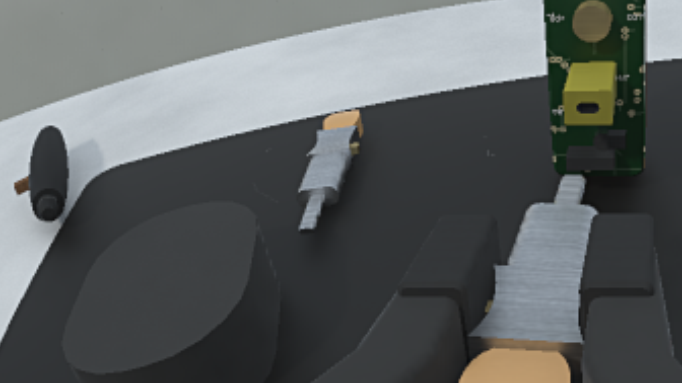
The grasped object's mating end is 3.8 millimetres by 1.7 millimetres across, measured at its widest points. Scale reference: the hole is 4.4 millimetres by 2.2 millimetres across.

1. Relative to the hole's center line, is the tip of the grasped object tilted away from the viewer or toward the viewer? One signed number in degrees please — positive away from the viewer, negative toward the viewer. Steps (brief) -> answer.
Tip at [573, 179]
30 mm back along its center line: [547, 277]
If it were straight, that would be at [552, 299]
The difference has a component of 20.4 px toward the viewer
At about 6.49 px/mm, that's 20.4 / 6.49 = 3.1 mm
Its rear end leans asin(3.1 / 30) = 6° that way, so its tip points away from the viewer
=> 6
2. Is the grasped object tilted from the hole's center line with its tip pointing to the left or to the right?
Right
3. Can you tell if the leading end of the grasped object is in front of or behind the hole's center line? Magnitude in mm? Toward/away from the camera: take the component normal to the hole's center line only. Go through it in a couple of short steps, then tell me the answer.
Tip at [573, 179], hole at [587, 108]
Gap along the axis ≈ 28.1 mm
Pushed straight in, it lands at [587, 107]
Its miss has a component of 0.8 px toward the viewer
Scale that way ≈ 4.82 px/mm
Offset = 0.8 / 4.82 = 0.2 mm
=> 0.2 mm in front
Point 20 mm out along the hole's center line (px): [578, 156]
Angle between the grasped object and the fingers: 2°
